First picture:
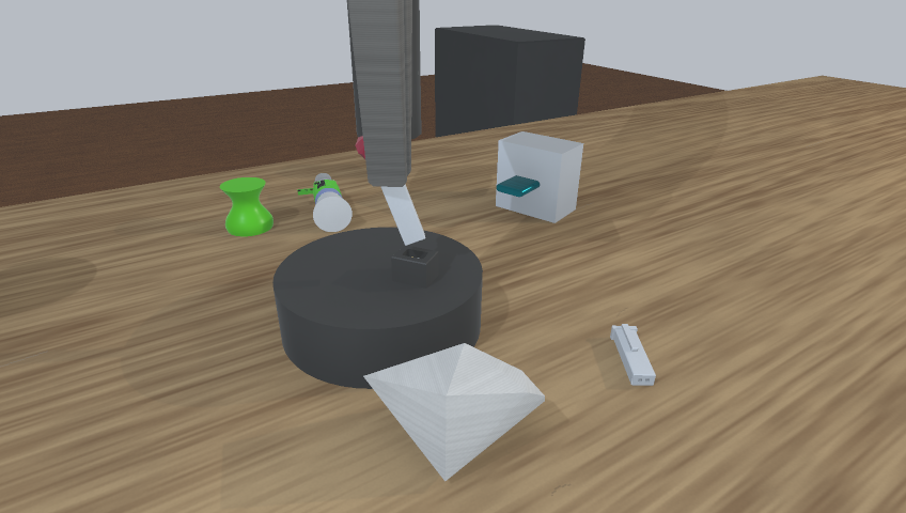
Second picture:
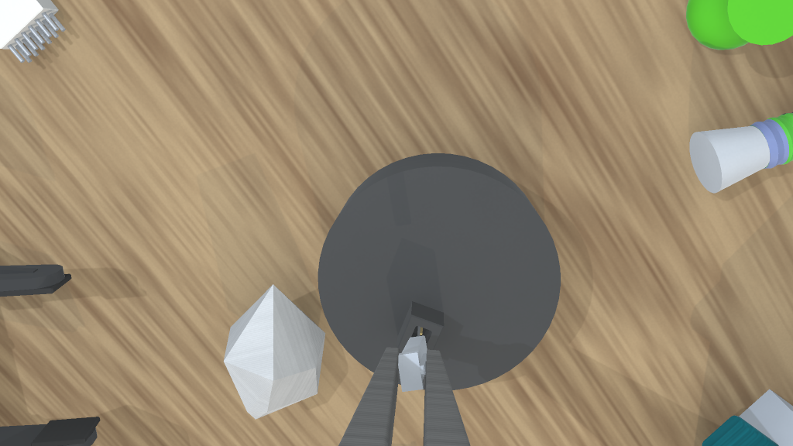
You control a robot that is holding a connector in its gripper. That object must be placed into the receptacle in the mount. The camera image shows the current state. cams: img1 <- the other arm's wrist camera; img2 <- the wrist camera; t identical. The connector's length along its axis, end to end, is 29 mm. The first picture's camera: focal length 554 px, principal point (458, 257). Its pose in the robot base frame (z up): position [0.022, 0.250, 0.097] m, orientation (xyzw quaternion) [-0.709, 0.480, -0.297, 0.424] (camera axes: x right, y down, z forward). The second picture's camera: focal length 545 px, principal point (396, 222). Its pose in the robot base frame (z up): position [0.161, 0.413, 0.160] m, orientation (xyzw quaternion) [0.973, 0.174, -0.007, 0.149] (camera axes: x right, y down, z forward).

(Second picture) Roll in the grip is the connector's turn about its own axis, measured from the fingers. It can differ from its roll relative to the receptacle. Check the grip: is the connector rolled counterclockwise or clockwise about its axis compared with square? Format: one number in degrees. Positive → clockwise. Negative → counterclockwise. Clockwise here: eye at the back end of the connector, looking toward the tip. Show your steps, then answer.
Across its tip, its midline runs from (411, 350) to (426, 348)
Square in the fingers, that would run from (411, 348) to (427, 349)
So it's rolled about 12° counterclockwise
Answer: -12
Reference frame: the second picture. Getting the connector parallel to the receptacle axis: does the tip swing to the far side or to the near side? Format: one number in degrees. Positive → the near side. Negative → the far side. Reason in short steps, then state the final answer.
If it were straight, the connector would be seen about 30° from end-on
It's seen about 12° from end-on
Its back end leans 30 - 12 = 18° to the near side, so its tip points to the far side
Answer: 18
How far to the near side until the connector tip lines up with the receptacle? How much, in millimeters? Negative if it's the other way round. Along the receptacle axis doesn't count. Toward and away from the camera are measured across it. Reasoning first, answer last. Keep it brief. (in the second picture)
The second picture: tip at (419, 349), receptacle at (419, 339)
The first picture: tip at (415, 239), receptacle at (415, 253)
Let g be the gap along the axis, d the offset away from the second picture's camera, and s the offset to the right in the second picture
s ≈ 0.0 mm
In the second picture it looks 2.9 mm out along the axis: 0.48 g + 0.88 d = 2.9
In the first picture it looks 5.2 mm out along the axis: 0.89 g - 0.06 d + 0.45 s = 5.2
Solving: g = 5.8 mm, d = 0.1 mm
Answer: 0.1
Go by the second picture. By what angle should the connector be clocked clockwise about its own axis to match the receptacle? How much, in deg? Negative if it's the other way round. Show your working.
Across its tip, its midline runs from (411, 350) to (426, 348)
Matched to the receptacle, that would run from (411, 345) to (426, 352)
So it's rolled about 31° counterclockwise
Answer: 31
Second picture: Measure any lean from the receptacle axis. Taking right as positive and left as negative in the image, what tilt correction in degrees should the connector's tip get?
-4°
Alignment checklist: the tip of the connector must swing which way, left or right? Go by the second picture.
left
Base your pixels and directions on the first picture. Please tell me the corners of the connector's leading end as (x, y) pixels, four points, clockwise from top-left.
(404, 240), (424, 233), (426, 238), (405, 246)
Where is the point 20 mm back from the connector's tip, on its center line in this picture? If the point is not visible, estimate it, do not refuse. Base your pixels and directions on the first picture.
(395, 191)
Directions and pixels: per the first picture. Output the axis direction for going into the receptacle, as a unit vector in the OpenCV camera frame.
[-0.01, 0.89, 0.46]
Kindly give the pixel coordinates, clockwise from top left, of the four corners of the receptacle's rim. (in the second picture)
(416, 325), (432, 331), (423, 353), (406, 347)
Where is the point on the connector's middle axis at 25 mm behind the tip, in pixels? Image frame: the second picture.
(411, 368)
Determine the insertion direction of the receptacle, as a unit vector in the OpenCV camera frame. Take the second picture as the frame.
[0.07, -0.29, 0.96]
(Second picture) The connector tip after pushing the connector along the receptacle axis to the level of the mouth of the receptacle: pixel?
(419, 339)
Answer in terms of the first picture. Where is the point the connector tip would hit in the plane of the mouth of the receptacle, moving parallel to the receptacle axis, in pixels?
(415, 253)
